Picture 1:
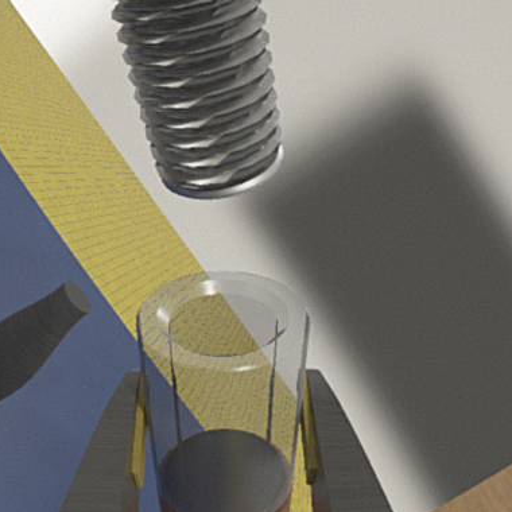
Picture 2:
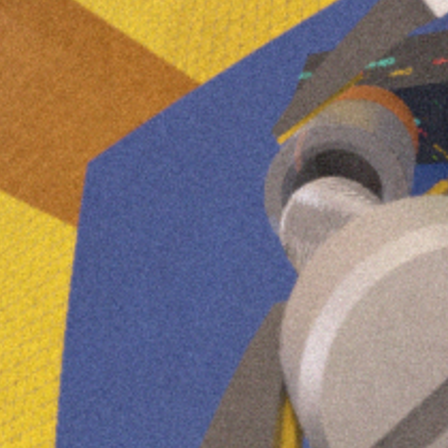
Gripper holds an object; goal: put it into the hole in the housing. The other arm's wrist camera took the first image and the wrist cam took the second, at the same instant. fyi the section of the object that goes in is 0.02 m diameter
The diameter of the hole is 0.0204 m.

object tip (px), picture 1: (221, 163)
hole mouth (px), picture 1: (223, 314)
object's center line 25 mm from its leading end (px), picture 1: (189, 16)
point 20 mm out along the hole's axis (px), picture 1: (223, 214)
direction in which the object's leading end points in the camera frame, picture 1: [0.09, 0.55, 0.83]
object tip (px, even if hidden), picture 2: (330, 227)
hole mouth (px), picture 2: (336, 197)
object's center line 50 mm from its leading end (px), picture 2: (402, 312)
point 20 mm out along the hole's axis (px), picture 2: (325, 219)
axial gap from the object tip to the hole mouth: 30 mm
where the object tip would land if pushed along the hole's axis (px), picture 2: (345, 192)
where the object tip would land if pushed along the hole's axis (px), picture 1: (220, 321)
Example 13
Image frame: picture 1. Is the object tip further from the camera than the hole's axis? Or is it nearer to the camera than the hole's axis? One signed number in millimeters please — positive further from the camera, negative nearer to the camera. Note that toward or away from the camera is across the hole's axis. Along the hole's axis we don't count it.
-2
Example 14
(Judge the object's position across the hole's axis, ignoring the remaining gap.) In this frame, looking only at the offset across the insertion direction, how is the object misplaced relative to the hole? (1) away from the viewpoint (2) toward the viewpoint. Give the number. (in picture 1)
2
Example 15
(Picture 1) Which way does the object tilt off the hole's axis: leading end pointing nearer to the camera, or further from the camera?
further
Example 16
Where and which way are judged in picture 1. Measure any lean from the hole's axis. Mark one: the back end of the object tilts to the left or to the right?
left
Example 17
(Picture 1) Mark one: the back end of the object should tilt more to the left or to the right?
right
